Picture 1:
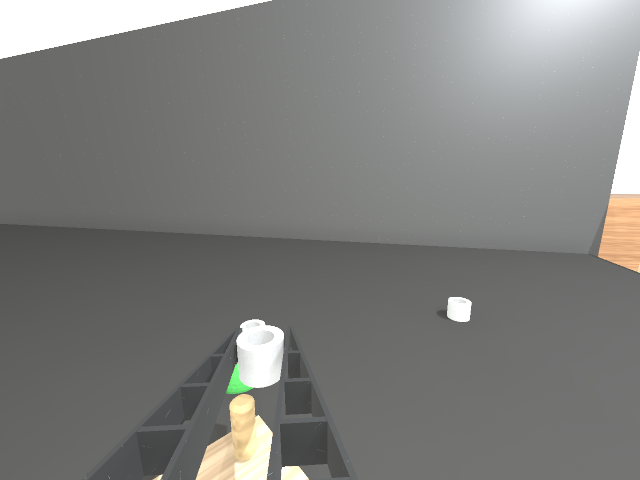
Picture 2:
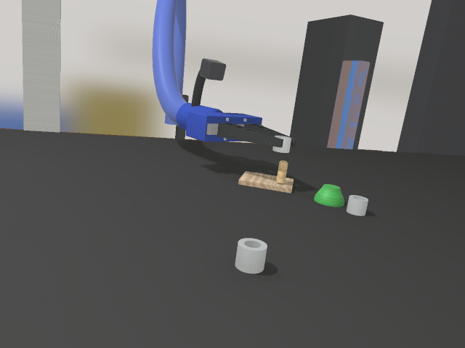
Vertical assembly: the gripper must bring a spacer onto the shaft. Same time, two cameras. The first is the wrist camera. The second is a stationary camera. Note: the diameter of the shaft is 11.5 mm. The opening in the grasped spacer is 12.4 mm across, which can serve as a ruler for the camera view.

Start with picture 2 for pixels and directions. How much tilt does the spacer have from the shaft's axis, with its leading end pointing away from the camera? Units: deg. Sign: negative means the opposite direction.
0
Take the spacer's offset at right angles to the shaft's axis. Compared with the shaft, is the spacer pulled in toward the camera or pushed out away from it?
Pulled in
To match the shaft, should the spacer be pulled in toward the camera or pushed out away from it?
Pushed out
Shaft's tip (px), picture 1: [241, 399]
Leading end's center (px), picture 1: [262, 371]
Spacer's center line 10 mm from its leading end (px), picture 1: [261, 352]
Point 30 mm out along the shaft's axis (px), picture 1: [237, 343]
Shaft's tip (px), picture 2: [283, 161]
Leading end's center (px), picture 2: [280, 151]
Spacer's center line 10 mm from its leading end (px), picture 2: [282, 143]
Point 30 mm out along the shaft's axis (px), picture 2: [287, 138]
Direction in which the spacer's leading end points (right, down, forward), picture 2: [-0.12, 0.96, 0.25]
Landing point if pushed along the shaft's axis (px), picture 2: [279, 161]
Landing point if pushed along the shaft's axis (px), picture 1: [264, 396]
